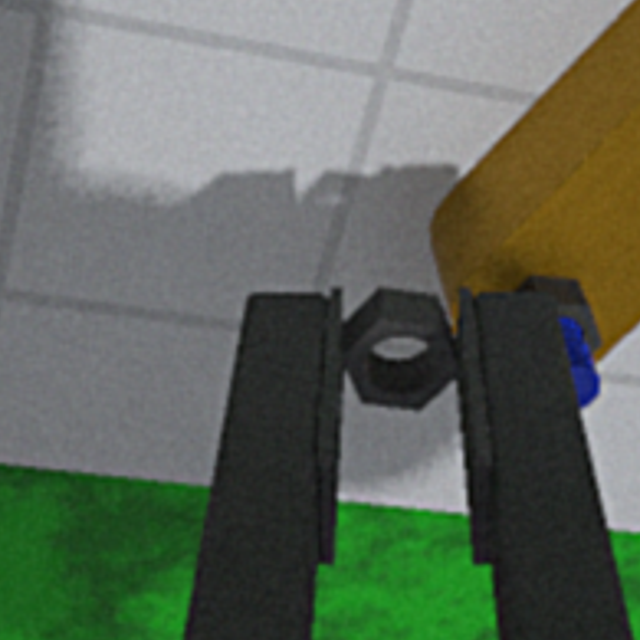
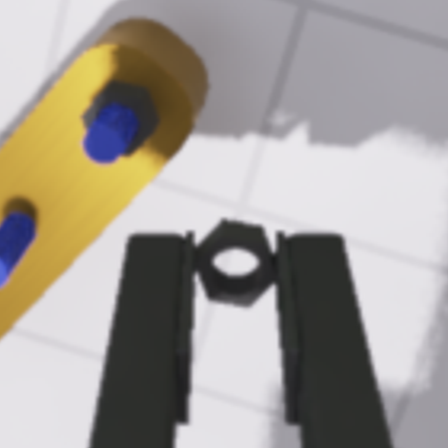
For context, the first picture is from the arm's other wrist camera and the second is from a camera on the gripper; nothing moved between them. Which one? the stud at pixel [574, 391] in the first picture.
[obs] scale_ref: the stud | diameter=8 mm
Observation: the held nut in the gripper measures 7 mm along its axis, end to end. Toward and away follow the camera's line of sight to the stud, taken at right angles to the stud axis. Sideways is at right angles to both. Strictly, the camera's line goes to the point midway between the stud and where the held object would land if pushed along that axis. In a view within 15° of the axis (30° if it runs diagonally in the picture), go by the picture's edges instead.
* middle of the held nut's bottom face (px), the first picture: [398, 330]
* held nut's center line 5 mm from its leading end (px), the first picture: [400, 356]
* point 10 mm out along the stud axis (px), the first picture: [594, 444]
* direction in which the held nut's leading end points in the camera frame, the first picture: [-0.03, -0.40, 0.92]
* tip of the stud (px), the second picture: [102, 146]
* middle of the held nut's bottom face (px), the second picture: [236, 252]
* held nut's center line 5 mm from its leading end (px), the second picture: [235, 267]
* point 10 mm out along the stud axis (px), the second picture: [87, 168]
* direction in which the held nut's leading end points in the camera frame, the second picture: [0.03, -0.27, 0.96]
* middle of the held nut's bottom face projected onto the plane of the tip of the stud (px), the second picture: [239, 238]
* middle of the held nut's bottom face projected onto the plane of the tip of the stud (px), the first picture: [393, 305]
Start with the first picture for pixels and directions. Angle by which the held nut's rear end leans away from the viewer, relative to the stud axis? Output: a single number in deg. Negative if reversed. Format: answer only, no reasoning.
-2
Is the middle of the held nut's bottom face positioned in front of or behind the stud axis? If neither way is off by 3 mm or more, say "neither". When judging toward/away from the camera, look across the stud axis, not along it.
in front
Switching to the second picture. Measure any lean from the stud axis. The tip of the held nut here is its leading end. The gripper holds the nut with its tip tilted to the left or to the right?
The tip is tilted to the left.
